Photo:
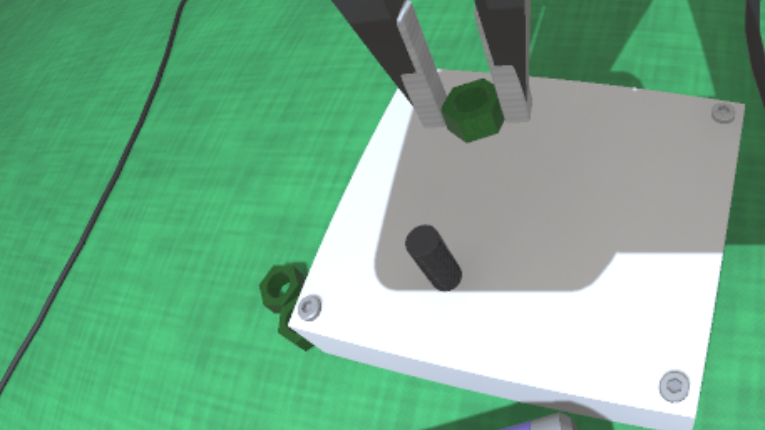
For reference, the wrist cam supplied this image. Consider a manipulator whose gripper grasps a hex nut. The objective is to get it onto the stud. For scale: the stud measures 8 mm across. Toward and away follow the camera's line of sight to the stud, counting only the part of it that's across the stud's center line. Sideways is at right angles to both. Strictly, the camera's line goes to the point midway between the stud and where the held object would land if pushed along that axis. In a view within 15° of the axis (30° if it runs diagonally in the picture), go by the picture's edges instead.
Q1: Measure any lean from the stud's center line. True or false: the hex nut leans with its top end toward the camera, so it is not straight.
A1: False
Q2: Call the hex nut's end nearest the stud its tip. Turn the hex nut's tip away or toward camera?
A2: away
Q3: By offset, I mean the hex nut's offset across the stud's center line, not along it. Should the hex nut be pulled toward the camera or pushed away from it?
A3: pulled
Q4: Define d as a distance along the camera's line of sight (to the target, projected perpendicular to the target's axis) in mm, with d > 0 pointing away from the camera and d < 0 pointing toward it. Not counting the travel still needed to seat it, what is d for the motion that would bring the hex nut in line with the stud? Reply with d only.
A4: -20.5
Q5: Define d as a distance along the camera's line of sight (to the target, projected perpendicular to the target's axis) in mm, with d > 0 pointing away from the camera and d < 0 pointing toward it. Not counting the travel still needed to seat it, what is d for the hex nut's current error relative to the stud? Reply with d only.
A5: 20.5
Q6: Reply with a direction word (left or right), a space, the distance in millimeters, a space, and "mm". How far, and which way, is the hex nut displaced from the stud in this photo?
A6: right 23.0 mm
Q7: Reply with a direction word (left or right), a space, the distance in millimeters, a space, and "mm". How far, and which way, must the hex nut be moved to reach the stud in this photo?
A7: left 23.0 mm
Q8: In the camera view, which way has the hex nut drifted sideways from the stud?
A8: To the right
